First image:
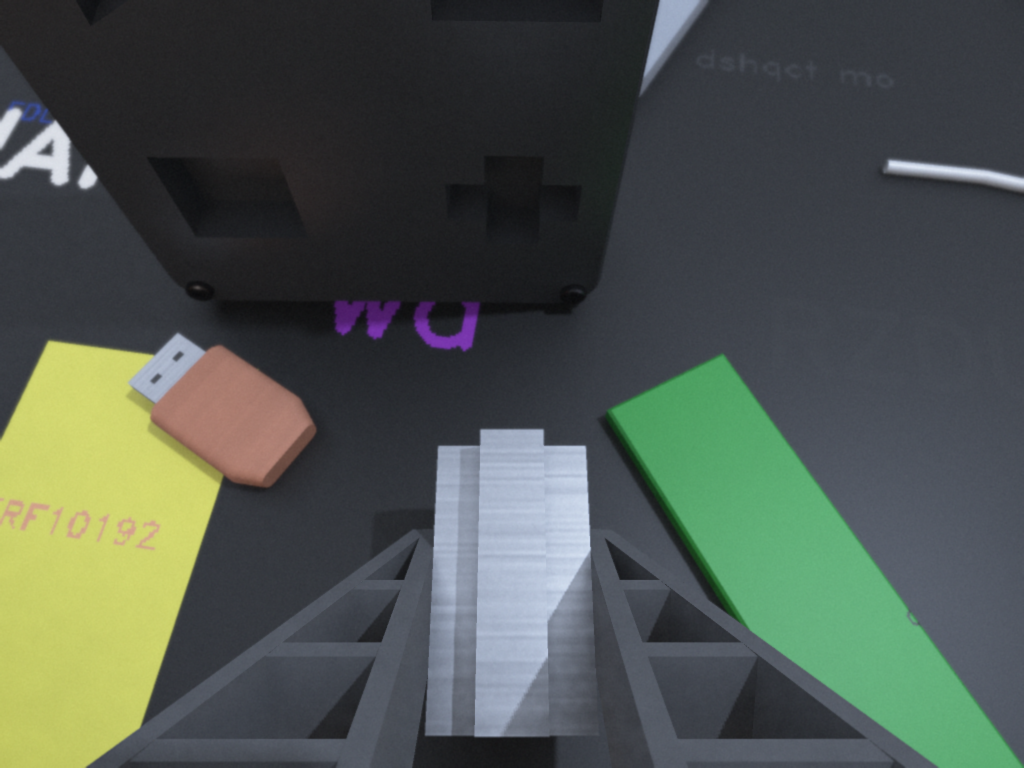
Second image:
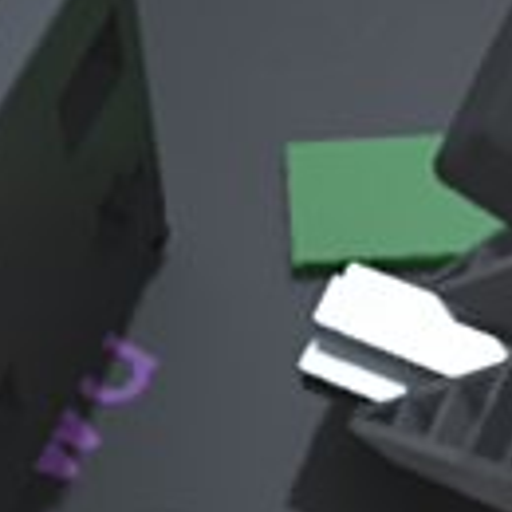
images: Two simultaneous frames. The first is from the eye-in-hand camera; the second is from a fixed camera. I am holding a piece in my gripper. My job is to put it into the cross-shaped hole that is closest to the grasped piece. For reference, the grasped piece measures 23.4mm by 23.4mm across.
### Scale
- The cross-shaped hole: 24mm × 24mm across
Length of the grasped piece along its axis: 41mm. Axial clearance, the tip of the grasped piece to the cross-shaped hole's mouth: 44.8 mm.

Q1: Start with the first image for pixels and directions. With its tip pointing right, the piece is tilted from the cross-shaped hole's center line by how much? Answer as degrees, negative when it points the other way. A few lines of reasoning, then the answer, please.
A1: Tip at x=512, y=455
30 mm back along its center line: x=512, y=648
If it were straight, that would be at x=511, y=648
The difference has a component of 0.7 px right
At about 6.79 px/mm, that's 0.7 / 6.79 = 0.1 mm
Its rear end leans asin(0.1 / 30) = 0° that way
Answer: 0
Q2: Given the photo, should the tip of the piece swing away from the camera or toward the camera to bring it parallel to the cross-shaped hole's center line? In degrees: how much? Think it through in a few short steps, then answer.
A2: If it were straight, the piece would be seen about 70° from end-on
It's seen about 70° from end-on
Its rear end leans 70 - 70 = 0°
Answer: 0 degrees
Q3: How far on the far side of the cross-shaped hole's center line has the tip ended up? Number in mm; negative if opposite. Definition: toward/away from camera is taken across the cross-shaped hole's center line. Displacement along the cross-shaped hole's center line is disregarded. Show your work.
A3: The first image: tip at x=512, y=455, cross-shaped hole at x=513, y=203
The second image: tip at x=327, y=326, cross-shaped hole at x=114, y=218
Let g be the gap along the axis, d the offset away from the first image's camera, and s the offset to the right in the first image
s ≈ 0.0 mm
In the first image it looks 40.3 mm out along the axis: 0.77 g + 0.64 d = 40.3
In the second image it looks 45.3 mm out along the axis: 0.96 g + 0.26 d + 0.12 s = 45.3
Solving: g = 44.7 mm, d = 9.2 mm
Answer: +9.2
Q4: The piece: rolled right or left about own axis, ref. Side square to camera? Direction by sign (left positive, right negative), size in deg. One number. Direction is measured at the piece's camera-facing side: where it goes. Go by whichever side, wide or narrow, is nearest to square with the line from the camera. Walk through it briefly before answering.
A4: Across its tip, its midline runs from x=440, y=455 to x=583, y=455
Square to the camera, that would run from x=440, y=455 to x=583, y=455
So it's rolled about 0°
Answer: 0
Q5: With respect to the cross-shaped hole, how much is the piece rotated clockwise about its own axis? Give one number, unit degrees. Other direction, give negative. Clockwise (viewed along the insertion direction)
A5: -1
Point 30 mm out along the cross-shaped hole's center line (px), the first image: x=512, y=350
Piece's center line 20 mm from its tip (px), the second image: x=423, y=365
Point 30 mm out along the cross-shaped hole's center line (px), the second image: x=255, y=275
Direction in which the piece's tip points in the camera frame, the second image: [-0.91, -0.33, 0.25]
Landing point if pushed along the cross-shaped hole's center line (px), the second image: x=118, y=241
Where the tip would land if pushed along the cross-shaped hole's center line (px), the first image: x=512, y=234
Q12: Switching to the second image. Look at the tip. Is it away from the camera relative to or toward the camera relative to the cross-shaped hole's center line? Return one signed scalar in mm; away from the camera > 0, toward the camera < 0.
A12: +8.2
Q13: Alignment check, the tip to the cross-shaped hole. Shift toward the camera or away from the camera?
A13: Toward
